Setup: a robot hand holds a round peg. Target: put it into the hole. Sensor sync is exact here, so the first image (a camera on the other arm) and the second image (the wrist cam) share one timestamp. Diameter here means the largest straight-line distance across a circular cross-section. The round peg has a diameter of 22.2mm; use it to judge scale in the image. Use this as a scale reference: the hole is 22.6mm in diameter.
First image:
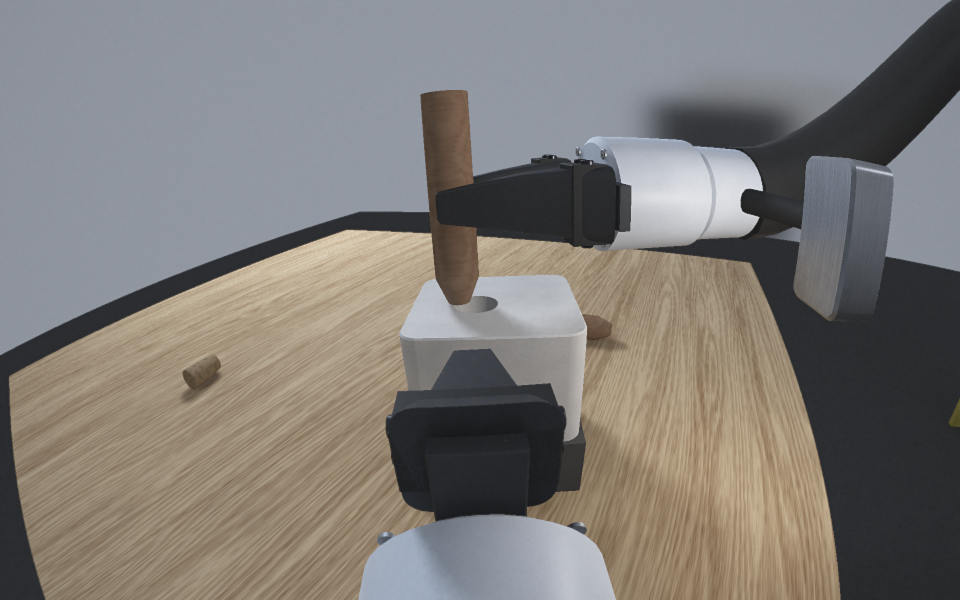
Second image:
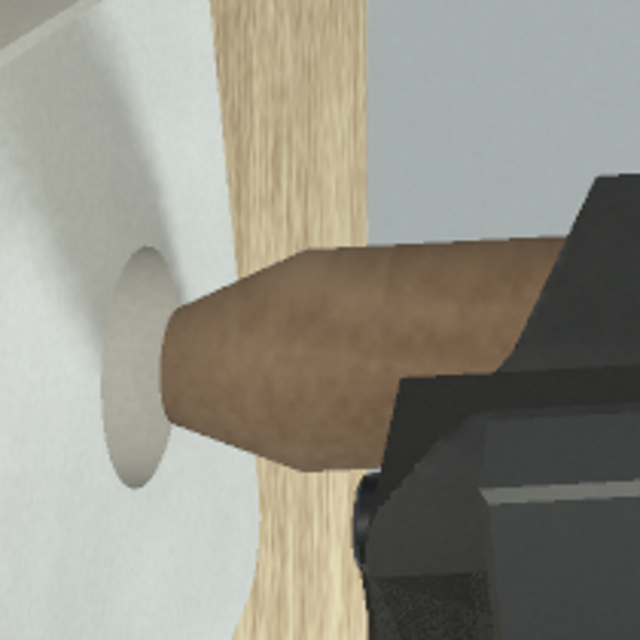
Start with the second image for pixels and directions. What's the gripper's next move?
Move the round peg 10.1 mm to the near side. Then push it straight in.
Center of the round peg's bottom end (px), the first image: (459, 300)
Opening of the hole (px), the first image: (476, 304)
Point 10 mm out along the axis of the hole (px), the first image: (474, 285)
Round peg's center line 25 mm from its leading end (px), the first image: (455, 254)
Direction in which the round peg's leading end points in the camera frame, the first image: [0.06, 0.93, 0.37]
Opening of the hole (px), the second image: (144, 364)
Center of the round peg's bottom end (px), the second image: (178, 365)
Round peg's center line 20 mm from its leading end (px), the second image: (370, 355)
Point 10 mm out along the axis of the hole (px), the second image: (246, 359)
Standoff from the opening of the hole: 0.1 mm
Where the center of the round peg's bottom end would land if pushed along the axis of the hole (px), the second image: (176, 365)
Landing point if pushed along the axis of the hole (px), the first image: (459, 301)
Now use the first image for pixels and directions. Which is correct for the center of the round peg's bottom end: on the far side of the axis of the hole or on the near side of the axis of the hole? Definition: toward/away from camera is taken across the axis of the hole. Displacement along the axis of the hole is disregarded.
Far side
